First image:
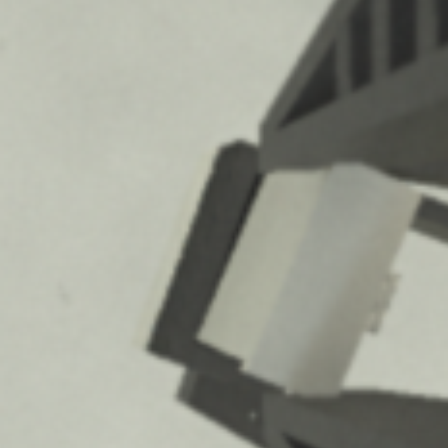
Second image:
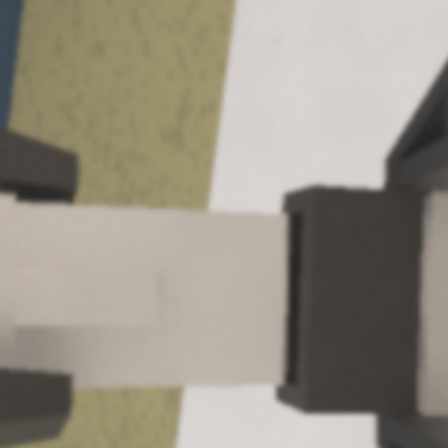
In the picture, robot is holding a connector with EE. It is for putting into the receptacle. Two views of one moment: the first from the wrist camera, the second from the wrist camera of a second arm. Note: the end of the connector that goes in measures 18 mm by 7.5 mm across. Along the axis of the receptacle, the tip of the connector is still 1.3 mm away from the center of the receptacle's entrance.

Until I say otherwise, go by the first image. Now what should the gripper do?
Turn the connector 2.9 degrees counterclockwise, as seen from its tail end. Then push it straight in.
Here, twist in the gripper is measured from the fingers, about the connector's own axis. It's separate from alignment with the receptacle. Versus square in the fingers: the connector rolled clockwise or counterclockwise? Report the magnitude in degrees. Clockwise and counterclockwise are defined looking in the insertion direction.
Clockwise, 23.8 degrees
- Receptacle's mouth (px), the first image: [262, 270]
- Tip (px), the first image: [265, 270]
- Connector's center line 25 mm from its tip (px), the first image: [324, 279]
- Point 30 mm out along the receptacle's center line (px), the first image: [336, 274]
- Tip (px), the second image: [279, 297]
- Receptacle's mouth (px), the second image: [291, 298]
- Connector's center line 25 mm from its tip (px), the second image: [34, 294]
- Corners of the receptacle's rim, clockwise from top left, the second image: [285, 214], [303, 210], [297, 387], [280, 381]
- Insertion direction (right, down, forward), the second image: [0.94, 0.02, 0.33]
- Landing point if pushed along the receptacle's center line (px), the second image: [291, 298]
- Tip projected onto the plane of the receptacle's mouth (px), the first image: [262, 270]
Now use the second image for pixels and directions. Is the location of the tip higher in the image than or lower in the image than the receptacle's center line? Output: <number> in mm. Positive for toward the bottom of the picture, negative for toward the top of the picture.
-0.1
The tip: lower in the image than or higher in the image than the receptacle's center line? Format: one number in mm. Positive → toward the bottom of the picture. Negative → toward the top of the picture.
-0.1
